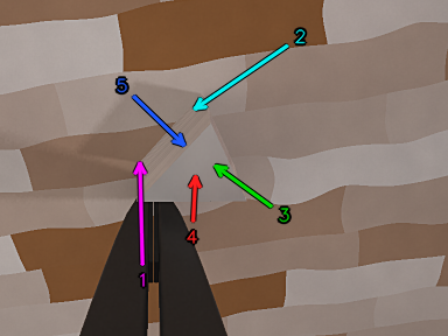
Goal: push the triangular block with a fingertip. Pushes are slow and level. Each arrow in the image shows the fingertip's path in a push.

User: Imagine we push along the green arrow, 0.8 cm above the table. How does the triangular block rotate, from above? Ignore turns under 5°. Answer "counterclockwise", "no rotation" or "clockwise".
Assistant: counterclockwise
